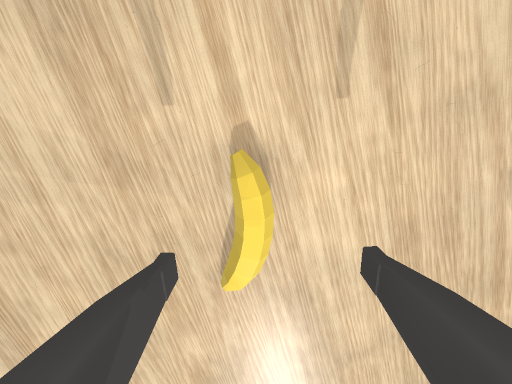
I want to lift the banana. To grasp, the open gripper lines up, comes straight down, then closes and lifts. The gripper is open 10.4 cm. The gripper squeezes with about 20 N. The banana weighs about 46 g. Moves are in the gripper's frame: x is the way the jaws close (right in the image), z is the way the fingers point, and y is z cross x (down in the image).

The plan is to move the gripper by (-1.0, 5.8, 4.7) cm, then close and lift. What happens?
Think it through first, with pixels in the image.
Open fingertips: (194, 293) and (318, 290)
Their height above the table: 1.0 cm
Way in: clear.
The fingers overlap it by 0.6 cm from their tips.
They meet a corner or a slope.
That's too steep for friction to hold.
Answer: It slips out of the fingers as they lift.
